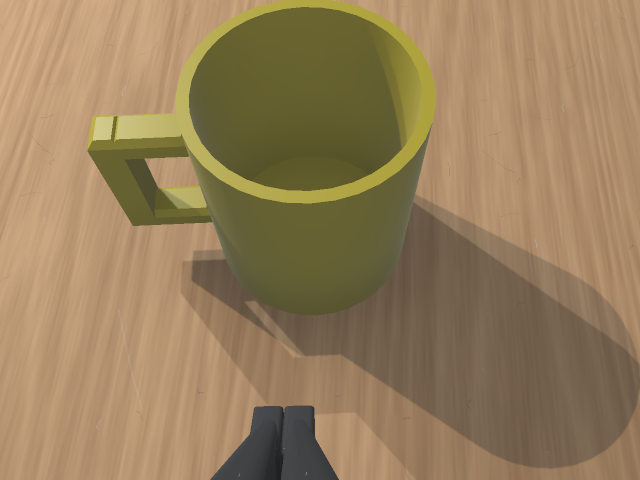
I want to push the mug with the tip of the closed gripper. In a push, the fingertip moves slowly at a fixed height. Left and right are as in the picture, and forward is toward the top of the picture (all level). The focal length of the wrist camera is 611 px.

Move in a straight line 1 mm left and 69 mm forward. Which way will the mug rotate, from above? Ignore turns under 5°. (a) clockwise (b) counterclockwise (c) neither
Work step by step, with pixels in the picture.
The push goes from (285, 425) to (288, 178).
In the picture, it goes mostly up.
The center of mass is at (291, 182). Projected to the push's height, it's at (286, 143).
The push's line passes through the center of mass.
Pushing up, through the center of mass, slides it with almost no turn.
Answer: c
